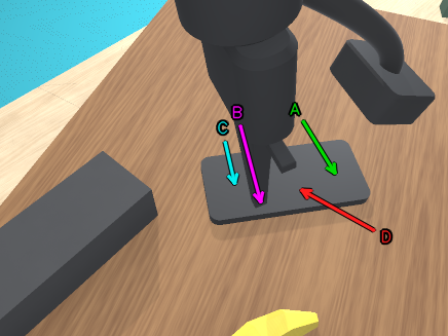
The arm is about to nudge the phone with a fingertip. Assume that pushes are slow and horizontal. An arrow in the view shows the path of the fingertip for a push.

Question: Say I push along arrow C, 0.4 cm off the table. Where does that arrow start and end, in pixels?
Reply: From (225, 142) to (234, 183)

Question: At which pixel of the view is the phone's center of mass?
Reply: (282, 179)

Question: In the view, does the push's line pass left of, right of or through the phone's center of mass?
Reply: Left of it

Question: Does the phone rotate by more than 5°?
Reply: Yes
